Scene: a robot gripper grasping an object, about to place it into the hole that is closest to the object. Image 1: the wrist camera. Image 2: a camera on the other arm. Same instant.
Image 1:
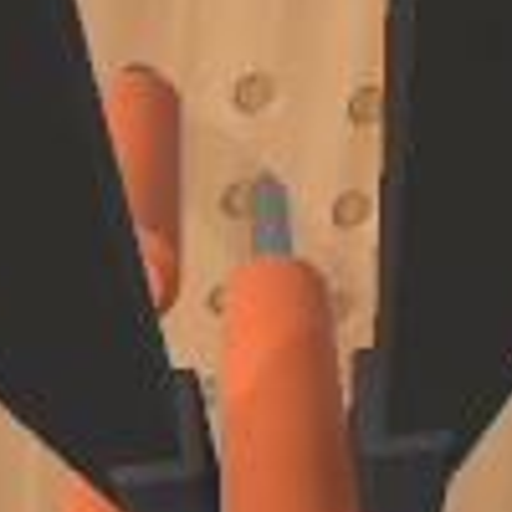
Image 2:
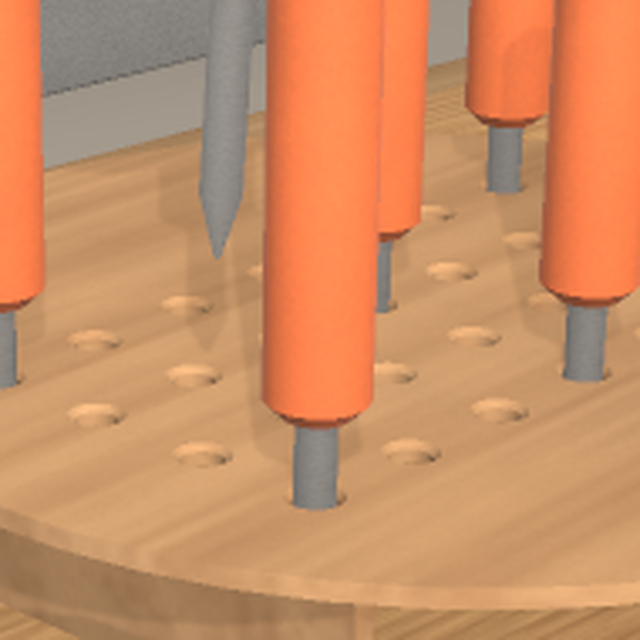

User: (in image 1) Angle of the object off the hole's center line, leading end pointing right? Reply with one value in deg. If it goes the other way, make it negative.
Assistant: +2

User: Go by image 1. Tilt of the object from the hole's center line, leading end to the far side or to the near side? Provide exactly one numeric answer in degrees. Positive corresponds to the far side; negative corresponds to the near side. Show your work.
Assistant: Leading end at [266, 172]
50 mm back along its center line: [279, 375]
If it were straight, that would be at [290, 351]
The difference has a component of 22.6 px to the far side
At about 8.64 px/mm, that's 22.6 / 8.64 = 2.6 mm
Its back end leans asin(2.6 / 50) = 3° that way, so its leading end points to the near side
Final answer: -3

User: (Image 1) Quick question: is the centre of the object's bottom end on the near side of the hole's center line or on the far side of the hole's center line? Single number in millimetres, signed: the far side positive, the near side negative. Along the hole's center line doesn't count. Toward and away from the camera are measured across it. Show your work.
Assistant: Image 1: leading end at [266, 172], hole at [257, 97]
Image 2: leading end at [217, 257], hole at [202, 454]
Let g be the gap along the axis, d the offset away from image 1's camera, and s the offset to the right in image 1
s ≈ -0.1 mm
In image 1 it looks 10.0 mm out along the axis: 0.31 g + 0.95 d = 10.0
In image 2 it looks 22.0 mm out along the axis: 0.92 g + 0.35 d + 0.19 s = 22.0
Solving: g = 22.8 mm, d = 3.1 mm
Final answer: +3.1
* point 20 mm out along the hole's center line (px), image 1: [263, 143]
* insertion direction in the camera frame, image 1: [-0.07, -0.58, 0.81]
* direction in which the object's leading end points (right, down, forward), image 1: [-0.05, -0.62, 0.78]
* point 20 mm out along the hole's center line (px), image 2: [203, 289]
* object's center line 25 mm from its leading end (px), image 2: [230, 37]
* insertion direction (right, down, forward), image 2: [-0.01, 0.90, 0.43]
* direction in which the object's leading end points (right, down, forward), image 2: [-0.06, 0.92, 0.40]
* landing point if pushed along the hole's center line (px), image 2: [215, 445]
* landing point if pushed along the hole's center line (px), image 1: [259, 116]
